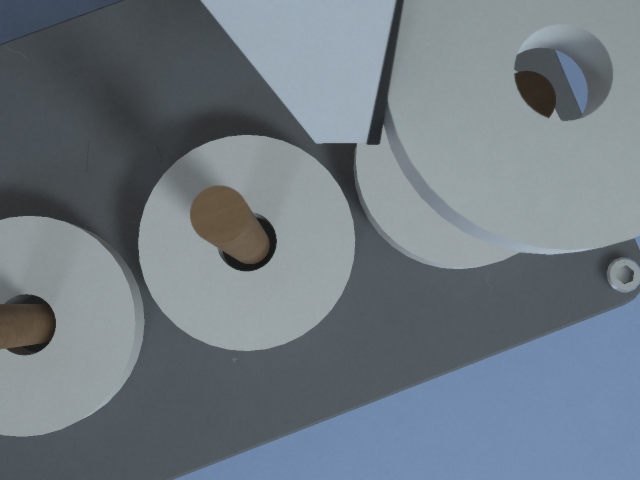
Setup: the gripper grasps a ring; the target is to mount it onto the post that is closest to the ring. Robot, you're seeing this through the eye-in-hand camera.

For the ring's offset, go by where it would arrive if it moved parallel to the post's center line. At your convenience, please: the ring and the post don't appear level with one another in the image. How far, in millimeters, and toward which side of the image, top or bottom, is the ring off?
Toward the bottom, 0.9 mm
